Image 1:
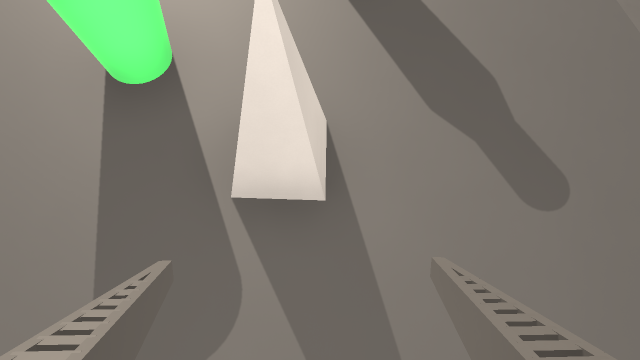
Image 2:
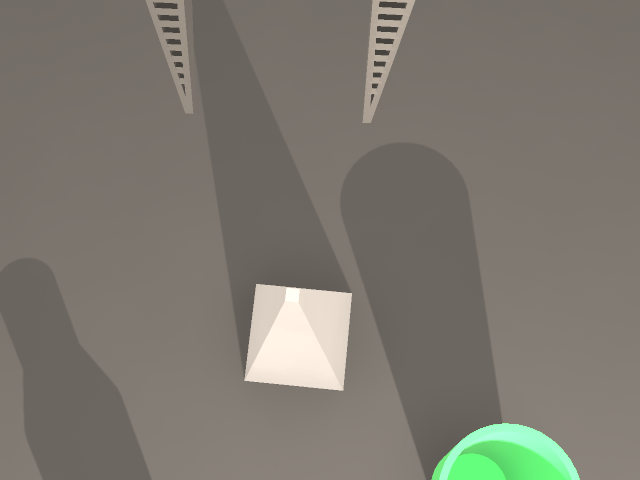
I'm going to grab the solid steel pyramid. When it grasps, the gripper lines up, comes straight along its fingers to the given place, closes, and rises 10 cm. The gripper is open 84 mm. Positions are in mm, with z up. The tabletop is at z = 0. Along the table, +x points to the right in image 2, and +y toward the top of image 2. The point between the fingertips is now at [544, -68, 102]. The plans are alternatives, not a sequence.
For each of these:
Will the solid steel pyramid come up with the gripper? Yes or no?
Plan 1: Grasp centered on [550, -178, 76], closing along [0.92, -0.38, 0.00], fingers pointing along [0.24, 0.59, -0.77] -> No
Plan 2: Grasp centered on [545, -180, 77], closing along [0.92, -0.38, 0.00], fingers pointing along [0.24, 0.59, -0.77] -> No
